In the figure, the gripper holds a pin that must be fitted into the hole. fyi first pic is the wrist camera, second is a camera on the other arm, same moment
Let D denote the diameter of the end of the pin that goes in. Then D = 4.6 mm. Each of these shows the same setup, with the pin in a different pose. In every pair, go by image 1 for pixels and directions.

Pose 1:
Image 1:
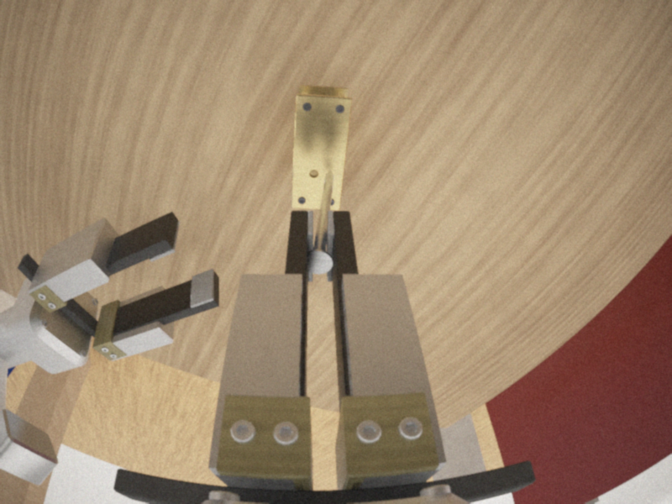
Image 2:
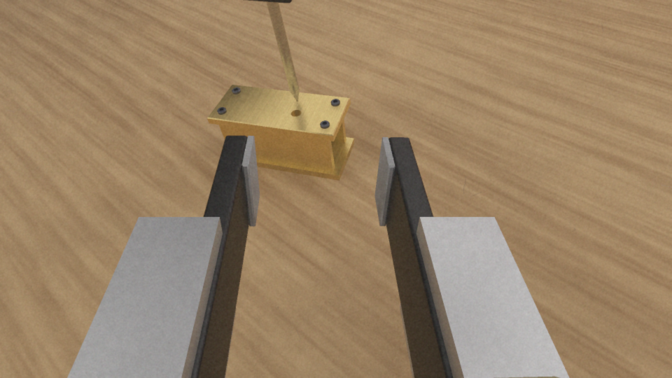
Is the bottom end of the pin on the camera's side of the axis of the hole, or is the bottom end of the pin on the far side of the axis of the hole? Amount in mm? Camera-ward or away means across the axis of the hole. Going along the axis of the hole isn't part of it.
Camera's side, 1.7 mm

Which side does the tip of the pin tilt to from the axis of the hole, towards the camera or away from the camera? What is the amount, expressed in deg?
0 deg

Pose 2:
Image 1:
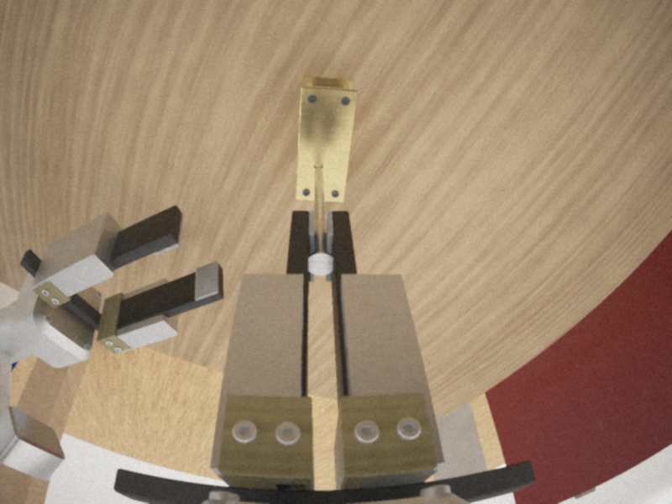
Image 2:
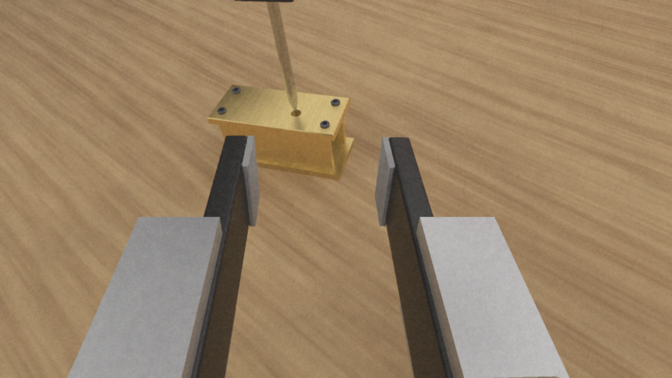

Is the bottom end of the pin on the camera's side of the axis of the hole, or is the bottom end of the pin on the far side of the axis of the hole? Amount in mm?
Camera's side, 0.1 mm

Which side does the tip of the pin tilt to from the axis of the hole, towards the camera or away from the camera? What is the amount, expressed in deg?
0 deg

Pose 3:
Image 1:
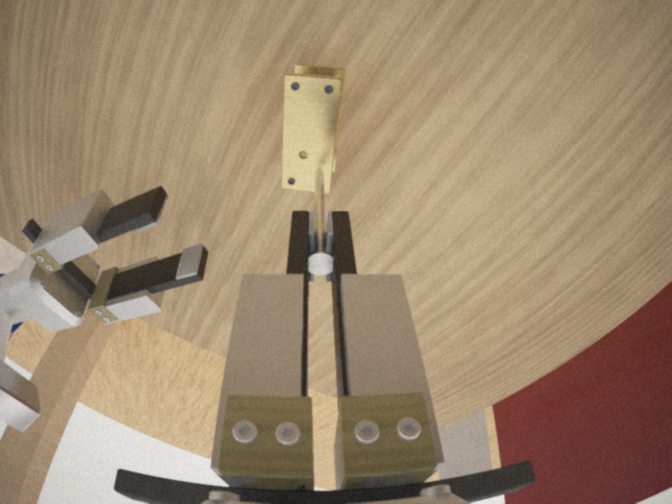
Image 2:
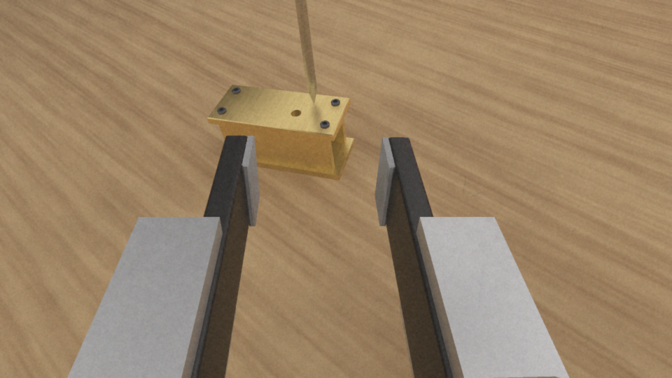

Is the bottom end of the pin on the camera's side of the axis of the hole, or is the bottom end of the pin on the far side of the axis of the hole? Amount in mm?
Far side, 3.6 mm

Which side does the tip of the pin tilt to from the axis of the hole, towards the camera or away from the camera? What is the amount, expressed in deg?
Away, 3 deg

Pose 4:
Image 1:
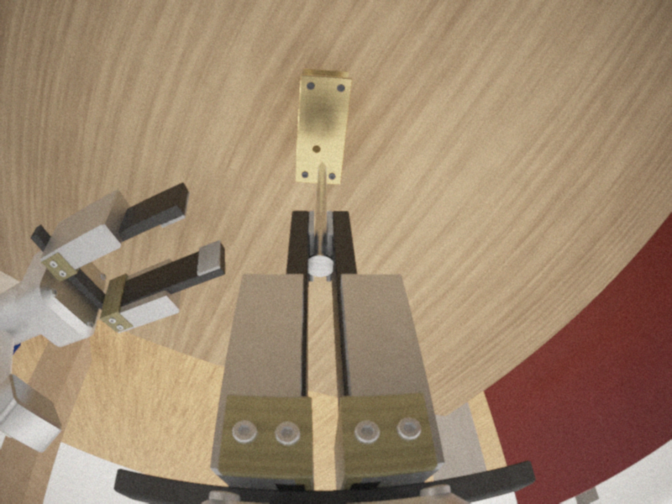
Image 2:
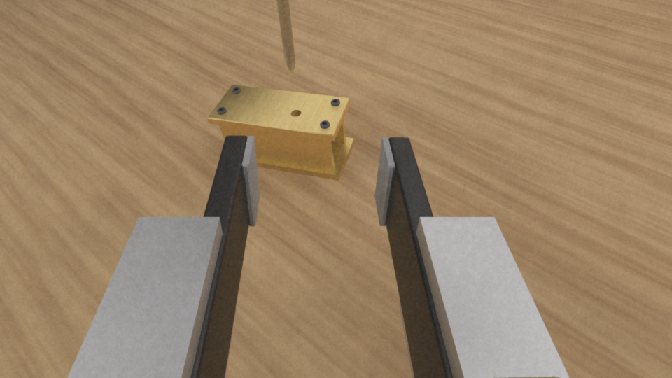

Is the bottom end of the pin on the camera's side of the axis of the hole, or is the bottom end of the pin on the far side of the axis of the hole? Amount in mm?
Far side, 0.4 mm

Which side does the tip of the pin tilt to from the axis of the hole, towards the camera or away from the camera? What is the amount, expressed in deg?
Towards, 5 deg

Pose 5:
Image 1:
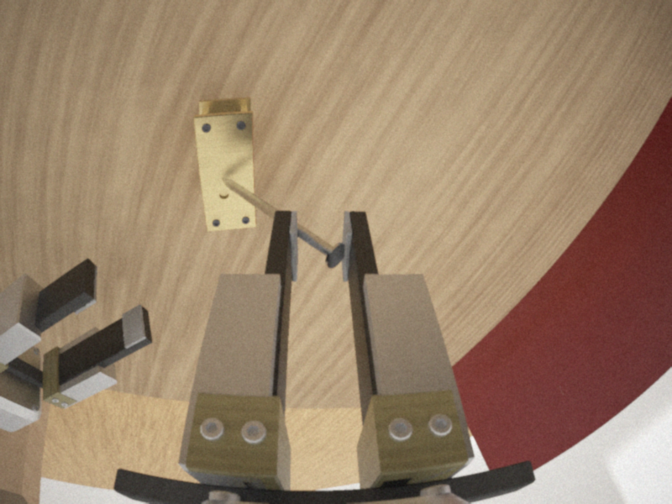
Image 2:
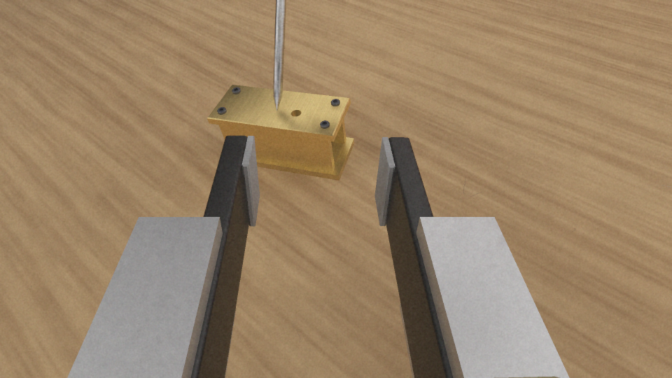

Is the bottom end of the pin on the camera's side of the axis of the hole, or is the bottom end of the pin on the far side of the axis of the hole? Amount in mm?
Camera's side, 9.6 mm
